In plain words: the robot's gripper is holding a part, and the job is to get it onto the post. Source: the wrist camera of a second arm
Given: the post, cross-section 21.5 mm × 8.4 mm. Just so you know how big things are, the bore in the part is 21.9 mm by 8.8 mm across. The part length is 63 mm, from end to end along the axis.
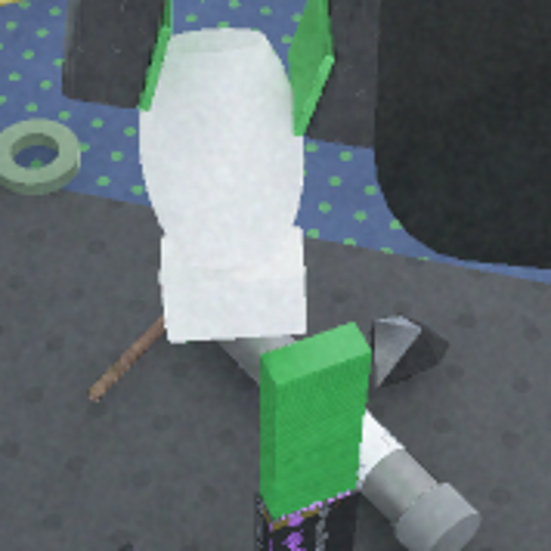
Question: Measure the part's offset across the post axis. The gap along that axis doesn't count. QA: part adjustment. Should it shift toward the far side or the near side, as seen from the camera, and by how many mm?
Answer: Near side, 4 mm
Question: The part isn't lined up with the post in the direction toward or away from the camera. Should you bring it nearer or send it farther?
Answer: Nearer
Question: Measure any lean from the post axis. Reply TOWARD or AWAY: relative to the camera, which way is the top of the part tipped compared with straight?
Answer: AWAY
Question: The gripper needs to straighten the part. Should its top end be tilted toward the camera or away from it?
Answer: toward
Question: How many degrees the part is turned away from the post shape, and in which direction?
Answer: 22° clockwise
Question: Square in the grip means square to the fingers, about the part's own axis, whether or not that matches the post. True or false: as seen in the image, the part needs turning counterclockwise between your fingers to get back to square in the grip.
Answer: True
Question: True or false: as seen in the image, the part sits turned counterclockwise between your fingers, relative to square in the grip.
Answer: False
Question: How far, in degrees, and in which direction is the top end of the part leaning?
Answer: 4° to the left
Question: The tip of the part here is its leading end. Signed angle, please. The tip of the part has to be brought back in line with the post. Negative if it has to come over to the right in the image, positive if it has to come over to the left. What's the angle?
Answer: 4°
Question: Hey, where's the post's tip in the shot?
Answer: (316, 353)
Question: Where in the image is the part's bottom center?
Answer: (236, 313)
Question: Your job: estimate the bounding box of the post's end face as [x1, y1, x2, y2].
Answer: [260, 321, 371, 385]
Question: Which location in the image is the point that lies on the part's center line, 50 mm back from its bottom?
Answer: (217, 106)
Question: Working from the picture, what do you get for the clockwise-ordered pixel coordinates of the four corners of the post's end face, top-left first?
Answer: (260, 354), (354, 321), (371, 351), (276, 385)
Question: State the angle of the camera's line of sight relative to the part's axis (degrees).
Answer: 48°
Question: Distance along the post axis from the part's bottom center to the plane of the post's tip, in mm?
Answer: 7 mm
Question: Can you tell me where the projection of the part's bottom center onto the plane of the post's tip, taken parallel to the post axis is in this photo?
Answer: (237, 335)
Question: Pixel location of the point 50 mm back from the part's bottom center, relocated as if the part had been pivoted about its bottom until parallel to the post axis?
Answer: (233, 134)
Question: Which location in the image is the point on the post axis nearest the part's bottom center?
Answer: (317, 332)
